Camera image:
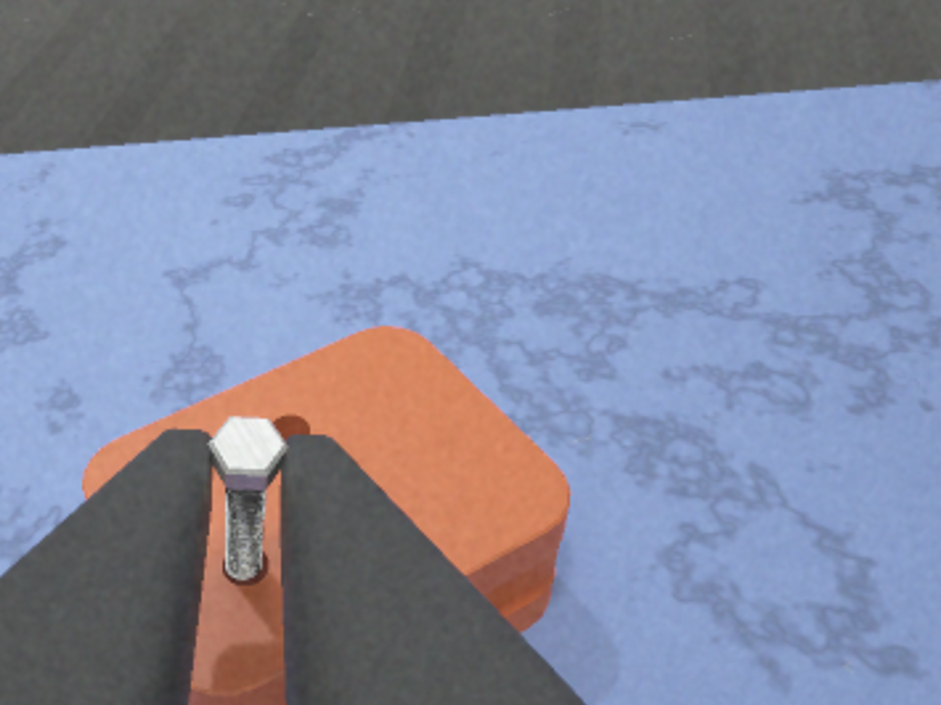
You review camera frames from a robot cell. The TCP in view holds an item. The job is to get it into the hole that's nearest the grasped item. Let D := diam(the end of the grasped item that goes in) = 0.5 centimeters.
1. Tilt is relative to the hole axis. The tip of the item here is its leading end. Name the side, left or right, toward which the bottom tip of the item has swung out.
left
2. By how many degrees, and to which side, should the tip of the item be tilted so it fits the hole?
6° to the right
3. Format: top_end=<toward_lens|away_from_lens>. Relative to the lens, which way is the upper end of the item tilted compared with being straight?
top_end=toward_lens
